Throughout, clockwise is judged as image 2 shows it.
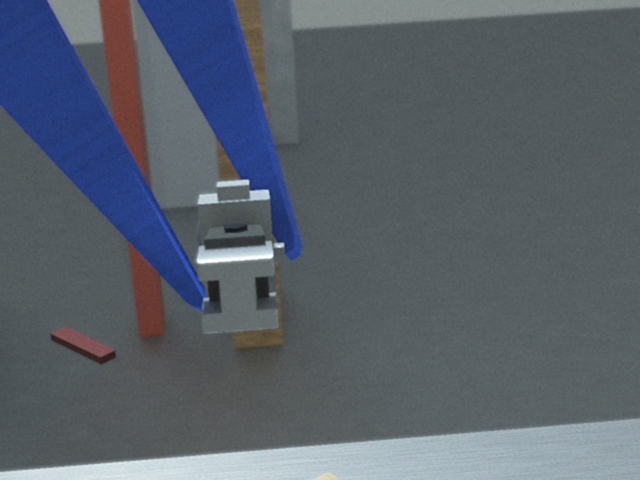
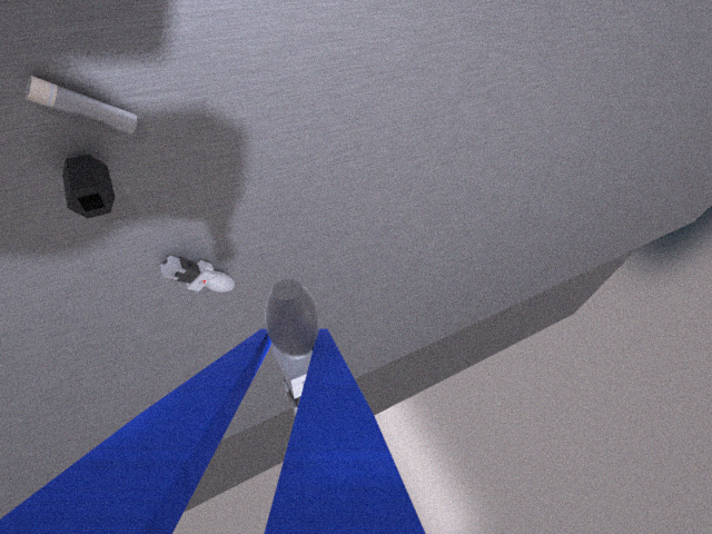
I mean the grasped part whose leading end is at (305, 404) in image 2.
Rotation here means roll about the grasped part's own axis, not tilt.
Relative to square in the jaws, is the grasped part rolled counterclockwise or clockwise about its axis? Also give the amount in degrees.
28 degrees counterclockwise
